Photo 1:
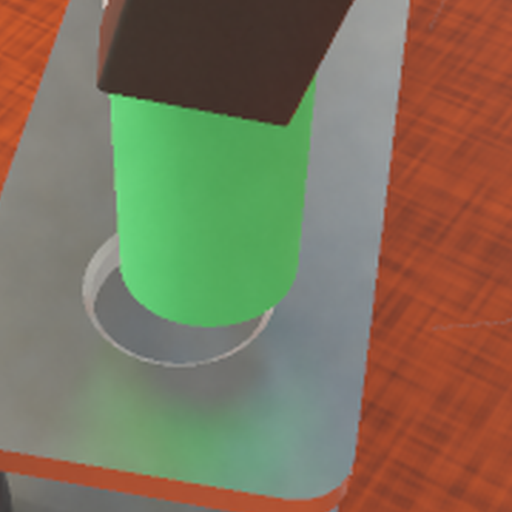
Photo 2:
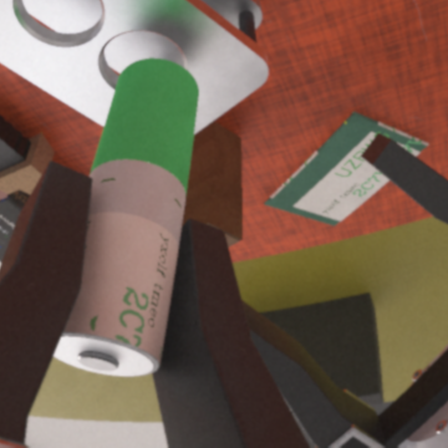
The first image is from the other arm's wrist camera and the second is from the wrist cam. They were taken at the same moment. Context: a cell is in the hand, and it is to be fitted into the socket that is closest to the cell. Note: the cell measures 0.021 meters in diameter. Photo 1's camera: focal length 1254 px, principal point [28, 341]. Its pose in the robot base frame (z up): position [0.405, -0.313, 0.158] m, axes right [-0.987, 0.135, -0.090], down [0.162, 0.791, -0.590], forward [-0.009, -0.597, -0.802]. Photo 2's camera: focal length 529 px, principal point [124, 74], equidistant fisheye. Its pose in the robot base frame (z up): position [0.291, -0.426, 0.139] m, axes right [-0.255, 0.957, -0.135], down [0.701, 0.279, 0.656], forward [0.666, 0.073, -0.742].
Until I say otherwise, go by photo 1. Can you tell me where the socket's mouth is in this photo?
[179, 287]
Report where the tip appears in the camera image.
[208, 261]
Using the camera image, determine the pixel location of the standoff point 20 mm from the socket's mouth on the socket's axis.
[180, 178]
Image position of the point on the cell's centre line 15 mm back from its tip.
[209, 169]
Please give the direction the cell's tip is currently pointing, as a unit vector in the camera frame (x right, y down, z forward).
[0.10, 0.63, 0.77]
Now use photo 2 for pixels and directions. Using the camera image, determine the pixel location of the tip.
[158, 89]
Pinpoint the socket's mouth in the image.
[142, 66]
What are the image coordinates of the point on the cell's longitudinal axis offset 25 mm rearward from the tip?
[142, 164]
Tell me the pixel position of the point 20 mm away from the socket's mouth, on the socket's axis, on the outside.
[133, 120]
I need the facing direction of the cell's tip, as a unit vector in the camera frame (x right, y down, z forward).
[0.18, -0.64, 0.74]
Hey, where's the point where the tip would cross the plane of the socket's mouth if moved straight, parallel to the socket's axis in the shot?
[161, 64]
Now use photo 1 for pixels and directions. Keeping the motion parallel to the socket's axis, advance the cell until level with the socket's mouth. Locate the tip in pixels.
[206, 311]
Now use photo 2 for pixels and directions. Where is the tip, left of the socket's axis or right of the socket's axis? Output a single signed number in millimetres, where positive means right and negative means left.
5
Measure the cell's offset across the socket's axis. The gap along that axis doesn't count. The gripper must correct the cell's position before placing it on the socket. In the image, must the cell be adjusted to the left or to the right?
To the left
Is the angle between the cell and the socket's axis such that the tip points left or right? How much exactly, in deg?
3 degrees right
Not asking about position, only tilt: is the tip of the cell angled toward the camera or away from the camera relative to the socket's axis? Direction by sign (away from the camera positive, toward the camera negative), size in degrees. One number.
0
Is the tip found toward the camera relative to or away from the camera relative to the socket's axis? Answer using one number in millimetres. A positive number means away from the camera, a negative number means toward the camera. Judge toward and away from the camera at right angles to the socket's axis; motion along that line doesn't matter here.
-2
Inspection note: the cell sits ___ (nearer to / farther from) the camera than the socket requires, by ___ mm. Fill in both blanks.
Nearer to, 2 mm
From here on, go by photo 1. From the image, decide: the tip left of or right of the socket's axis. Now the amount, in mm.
4 mm right
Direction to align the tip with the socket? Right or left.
Left
